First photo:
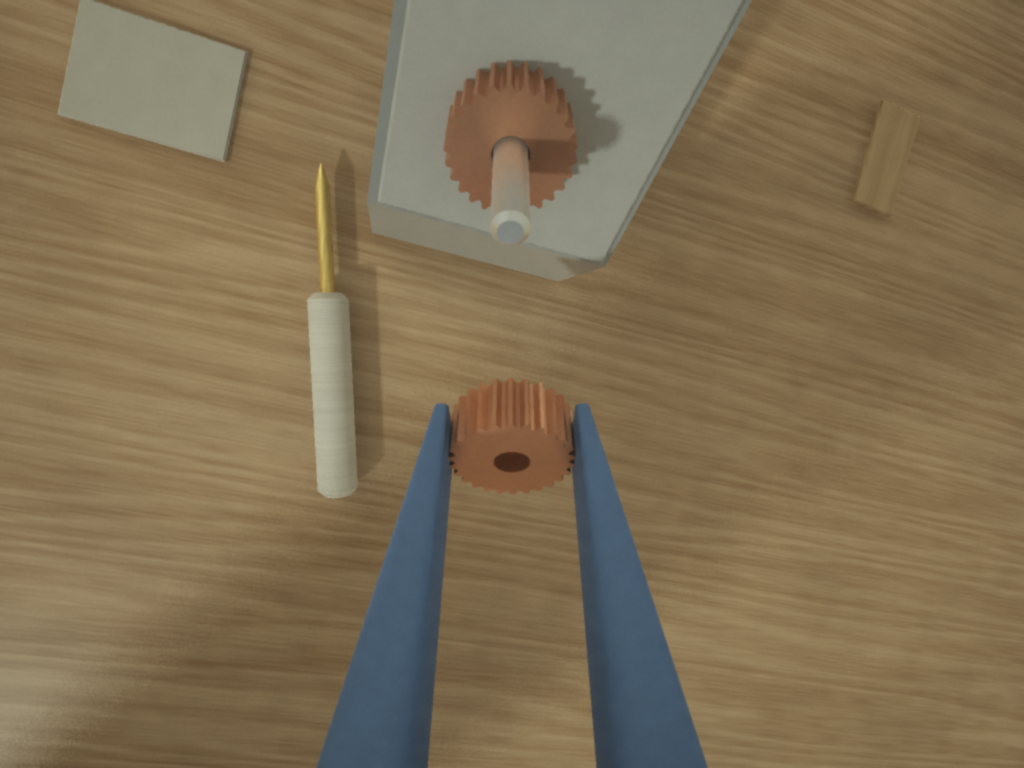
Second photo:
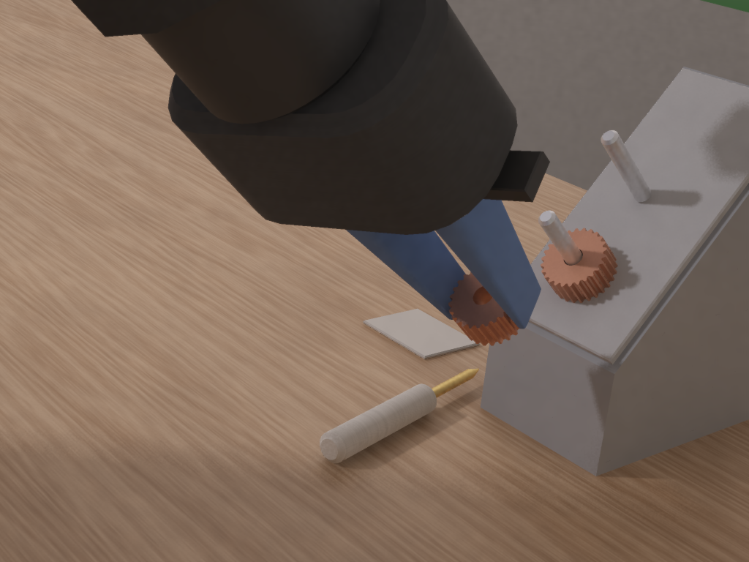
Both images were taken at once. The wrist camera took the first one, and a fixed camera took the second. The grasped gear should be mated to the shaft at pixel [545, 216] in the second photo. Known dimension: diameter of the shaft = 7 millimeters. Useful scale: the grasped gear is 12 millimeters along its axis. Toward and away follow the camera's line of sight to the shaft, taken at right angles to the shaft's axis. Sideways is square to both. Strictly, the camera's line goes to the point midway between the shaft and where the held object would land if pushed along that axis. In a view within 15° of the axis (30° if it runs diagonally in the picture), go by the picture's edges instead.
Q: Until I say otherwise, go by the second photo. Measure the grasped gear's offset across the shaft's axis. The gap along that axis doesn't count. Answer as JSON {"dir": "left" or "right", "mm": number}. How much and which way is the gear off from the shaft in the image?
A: {"dir": "left", "mm": 34.5}
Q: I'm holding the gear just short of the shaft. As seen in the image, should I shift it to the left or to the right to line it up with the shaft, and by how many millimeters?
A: To the right, 34.5 mm
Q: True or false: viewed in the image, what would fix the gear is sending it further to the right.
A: True
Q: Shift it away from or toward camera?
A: Away
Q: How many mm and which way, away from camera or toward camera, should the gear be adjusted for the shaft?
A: 28.9 mm away from the camera.
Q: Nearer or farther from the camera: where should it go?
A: farther
